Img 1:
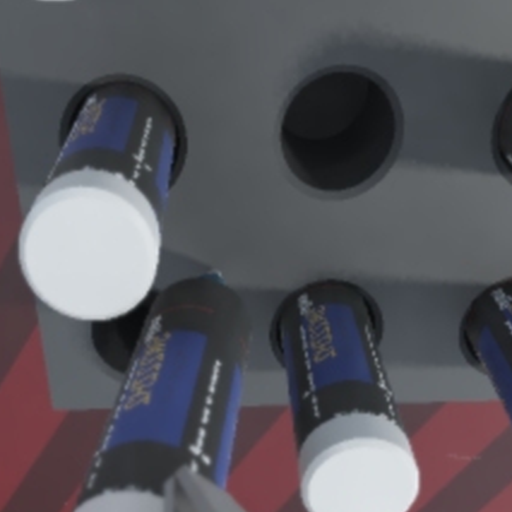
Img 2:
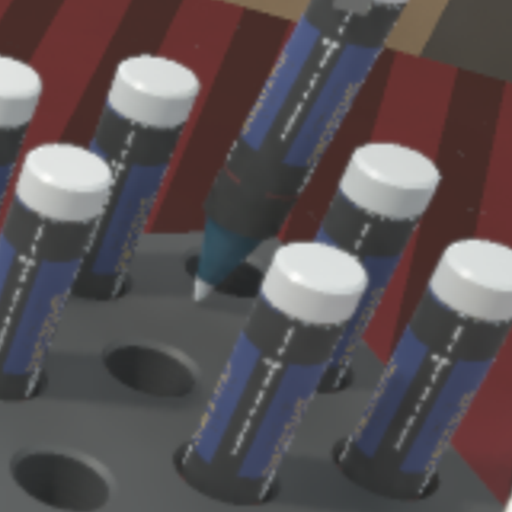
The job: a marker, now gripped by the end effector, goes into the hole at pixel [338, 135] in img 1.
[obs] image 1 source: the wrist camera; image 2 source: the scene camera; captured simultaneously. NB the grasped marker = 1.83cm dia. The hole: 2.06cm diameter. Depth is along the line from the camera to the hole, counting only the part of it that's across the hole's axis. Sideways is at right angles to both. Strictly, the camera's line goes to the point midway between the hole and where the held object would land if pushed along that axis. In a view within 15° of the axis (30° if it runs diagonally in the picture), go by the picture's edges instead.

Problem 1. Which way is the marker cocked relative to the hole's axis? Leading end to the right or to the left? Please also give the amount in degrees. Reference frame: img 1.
6° right

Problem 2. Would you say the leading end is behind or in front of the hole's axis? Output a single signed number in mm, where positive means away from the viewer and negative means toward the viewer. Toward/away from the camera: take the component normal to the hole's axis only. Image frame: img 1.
21

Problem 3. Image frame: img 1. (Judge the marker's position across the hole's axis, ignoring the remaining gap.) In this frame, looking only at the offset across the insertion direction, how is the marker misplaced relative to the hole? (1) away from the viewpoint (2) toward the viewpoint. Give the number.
1
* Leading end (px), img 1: (214, 273)
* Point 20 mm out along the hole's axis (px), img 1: (352, 169)
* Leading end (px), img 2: (197, 299)
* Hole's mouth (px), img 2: (151, 367)
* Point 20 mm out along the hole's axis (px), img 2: (181, 295)
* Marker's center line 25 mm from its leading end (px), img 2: (245, 210)
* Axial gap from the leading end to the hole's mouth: 2 mm
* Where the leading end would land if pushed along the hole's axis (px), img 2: (194, 304)
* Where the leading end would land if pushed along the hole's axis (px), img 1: (214, 270)
